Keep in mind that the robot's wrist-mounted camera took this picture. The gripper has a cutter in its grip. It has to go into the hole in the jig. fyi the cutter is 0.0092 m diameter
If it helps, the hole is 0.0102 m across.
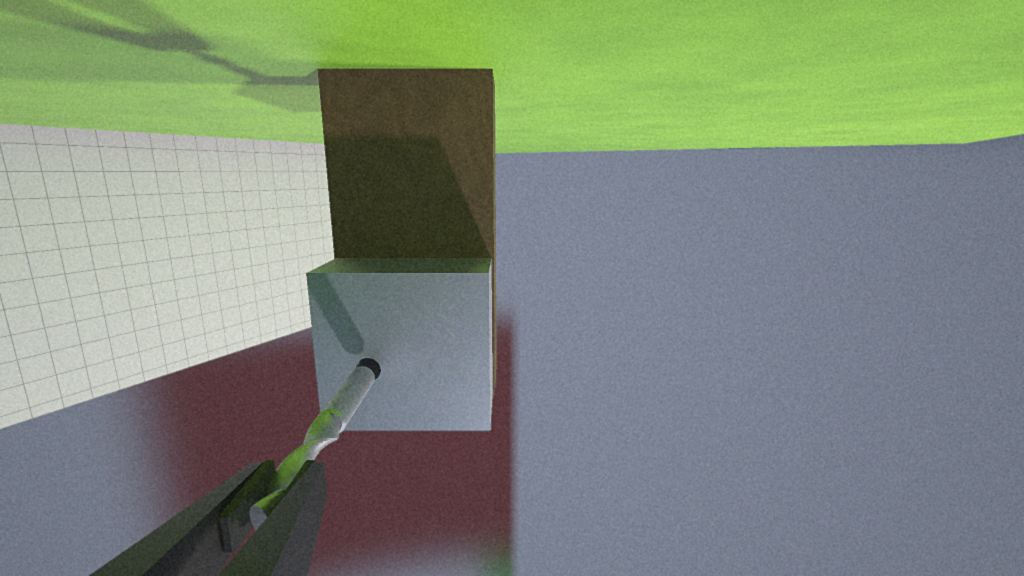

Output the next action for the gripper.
It's lined up and straight, so push it straight in.
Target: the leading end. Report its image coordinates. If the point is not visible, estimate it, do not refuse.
(363, 376)
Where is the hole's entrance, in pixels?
(368, 369)
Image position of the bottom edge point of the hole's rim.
(369, 381)
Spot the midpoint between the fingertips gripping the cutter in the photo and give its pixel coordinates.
(292, 475)
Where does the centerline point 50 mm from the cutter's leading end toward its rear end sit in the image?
(315, 445)
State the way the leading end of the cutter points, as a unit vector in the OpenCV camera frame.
[0.00, -0.25, 0.97]
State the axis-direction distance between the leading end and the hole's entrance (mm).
6.8 mm
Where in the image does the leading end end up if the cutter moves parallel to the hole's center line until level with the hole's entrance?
(368, 369)
